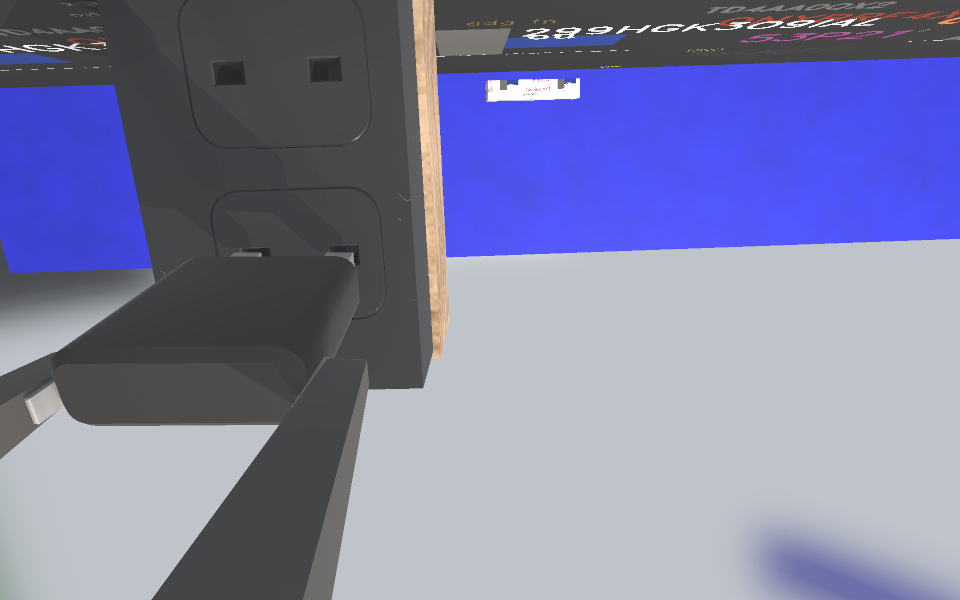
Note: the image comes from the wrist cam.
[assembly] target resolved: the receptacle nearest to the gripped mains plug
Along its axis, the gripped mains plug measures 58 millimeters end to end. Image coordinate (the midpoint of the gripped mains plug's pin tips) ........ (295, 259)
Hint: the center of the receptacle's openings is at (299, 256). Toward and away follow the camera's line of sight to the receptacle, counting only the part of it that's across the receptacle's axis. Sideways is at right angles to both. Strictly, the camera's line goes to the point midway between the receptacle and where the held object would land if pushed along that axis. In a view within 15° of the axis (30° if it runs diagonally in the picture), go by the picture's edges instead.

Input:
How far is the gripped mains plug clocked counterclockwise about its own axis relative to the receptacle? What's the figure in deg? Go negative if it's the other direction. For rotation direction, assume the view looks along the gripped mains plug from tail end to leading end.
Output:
-2
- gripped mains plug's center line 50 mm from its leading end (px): (202, 366)
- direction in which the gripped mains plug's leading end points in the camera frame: [-0.02, -0.41, 0.91]
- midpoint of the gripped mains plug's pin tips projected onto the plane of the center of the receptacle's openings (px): (300, 256)
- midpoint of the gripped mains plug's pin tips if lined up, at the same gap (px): (295, 259)
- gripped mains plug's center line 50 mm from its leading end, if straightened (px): (182, 327)
